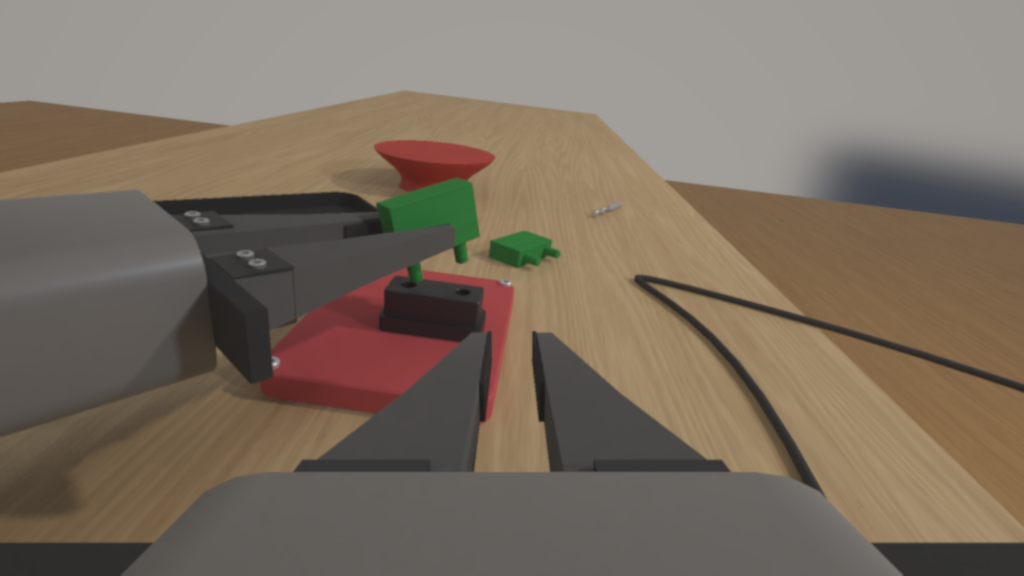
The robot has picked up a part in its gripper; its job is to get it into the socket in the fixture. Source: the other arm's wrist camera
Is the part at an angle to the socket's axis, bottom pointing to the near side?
No
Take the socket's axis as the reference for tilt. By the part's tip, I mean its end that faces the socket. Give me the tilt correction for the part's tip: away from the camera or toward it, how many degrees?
Toward the camera, 3°
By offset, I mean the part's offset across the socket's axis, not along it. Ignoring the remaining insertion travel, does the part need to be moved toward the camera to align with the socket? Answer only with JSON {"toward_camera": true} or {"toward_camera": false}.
{"toward_camera": true}
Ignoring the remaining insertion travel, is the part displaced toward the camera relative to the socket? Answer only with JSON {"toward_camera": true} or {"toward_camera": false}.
{"toward_camera": false}
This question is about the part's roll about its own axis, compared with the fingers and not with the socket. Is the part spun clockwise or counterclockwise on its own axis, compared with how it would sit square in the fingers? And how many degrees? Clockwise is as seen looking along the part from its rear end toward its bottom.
Clockwise, 7°
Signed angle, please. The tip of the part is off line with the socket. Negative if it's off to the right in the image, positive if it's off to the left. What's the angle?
-13°
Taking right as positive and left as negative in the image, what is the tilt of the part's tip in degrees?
13°
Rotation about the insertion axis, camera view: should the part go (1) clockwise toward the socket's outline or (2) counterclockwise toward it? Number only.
1
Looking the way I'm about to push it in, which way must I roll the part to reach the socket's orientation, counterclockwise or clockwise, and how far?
Clockwise, 44°.
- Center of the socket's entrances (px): [435, 288]
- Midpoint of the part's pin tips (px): [440, 270]
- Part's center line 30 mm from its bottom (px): [427, 206]
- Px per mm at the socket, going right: 2.3
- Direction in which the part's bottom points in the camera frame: [0.10, 0.88, 0.47]
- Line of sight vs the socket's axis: 65°
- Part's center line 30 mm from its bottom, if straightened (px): [444, 204]
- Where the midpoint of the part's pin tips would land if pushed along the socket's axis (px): [439, 282]
